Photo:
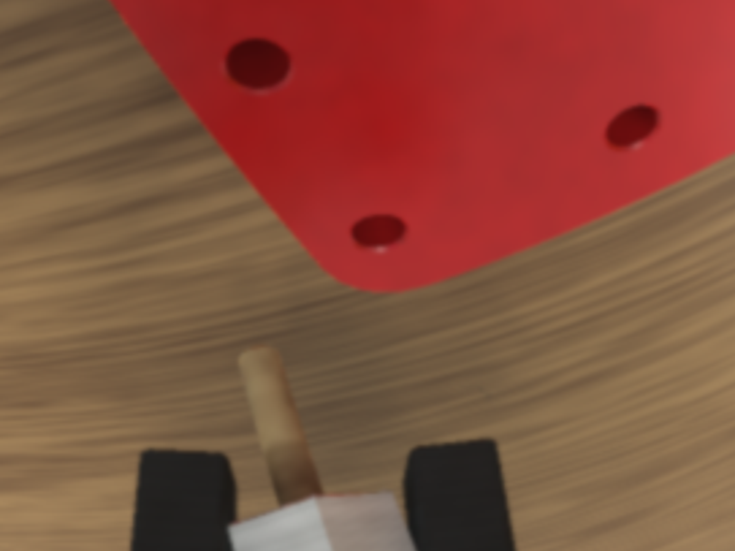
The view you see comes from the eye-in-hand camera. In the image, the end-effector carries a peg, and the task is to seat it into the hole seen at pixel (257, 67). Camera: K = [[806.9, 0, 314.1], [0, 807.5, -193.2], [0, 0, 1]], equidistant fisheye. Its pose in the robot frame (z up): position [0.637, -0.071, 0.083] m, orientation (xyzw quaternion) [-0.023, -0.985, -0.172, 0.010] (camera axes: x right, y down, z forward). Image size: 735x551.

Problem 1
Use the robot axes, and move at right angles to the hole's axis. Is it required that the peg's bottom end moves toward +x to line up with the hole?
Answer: No
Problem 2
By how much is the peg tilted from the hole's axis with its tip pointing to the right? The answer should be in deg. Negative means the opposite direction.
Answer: -14.1
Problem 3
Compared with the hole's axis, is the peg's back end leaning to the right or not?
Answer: Yes
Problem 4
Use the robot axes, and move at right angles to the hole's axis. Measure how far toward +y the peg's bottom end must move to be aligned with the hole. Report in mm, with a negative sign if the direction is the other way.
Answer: -41.1
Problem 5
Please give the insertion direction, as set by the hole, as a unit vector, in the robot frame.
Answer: [0.00, 0.00, -1.00]
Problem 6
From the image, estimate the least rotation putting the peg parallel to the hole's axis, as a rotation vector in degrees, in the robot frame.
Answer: [4, 14, 0]
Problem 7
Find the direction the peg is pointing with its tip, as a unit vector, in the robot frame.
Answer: [0.24, -0.07, -0.97]
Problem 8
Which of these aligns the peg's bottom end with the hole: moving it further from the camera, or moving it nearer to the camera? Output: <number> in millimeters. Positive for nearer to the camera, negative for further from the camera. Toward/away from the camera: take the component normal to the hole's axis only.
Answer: 41.3
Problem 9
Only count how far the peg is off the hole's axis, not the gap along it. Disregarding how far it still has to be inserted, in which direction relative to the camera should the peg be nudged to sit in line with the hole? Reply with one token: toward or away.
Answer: toward
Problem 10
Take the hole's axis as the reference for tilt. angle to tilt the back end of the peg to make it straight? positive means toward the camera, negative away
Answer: +2.5°
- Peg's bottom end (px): (257, 352)
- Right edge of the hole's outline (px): (290, 68)
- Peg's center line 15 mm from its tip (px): (286, 451)
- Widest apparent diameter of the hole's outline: 66 px
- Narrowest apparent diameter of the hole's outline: 50 px
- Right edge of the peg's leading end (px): (271, 349)
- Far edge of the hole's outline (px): (256, 91)
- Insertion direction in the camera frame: [-0.03, -0.34, 0.94]
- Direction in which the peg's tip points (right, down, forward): [-0.27, -0.38, 0.89]
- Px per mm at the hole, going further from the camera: 7.4
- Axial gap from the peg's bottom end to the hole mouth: 9.4 mm
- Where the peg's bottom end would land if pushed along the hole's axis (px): (258, 296)
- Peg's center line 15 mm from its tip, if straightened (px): (255, 452)
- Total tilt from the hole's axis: 14.4 deg
